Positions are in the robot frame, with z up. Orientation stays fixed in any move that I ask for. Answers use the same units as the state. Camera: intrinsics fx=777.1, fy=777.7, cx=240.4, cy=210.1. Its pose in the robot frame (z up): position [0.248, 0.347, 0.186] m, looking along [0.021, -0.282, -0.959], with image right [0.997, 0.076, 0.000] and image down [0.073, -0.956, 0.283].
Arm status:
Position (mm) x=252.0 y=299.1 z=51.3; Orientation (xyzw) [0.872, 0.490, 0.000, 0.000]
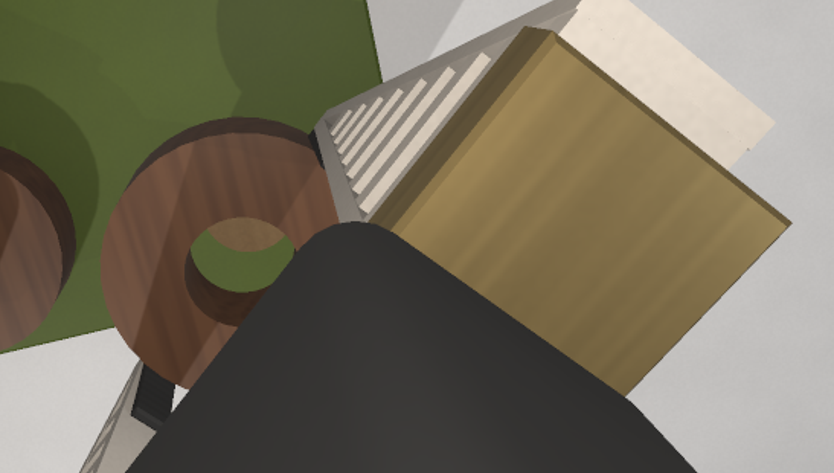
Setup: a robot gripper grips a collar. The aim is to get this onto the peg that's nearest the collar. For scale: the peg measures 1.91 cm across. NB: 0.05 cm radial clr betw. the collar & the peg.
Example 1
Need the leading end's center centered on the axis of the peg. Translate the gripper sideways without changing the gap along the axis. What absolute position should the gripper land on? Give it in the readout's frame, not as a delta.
x=252.9 y=303.1 z=51.3

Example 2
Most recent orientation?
[0.872, 0.490, 0.000, 0.000]

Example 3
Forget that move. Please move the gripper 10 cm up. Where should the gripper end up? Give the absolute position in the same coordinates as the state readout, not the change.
x=252.0 y=299.1 z=151.3
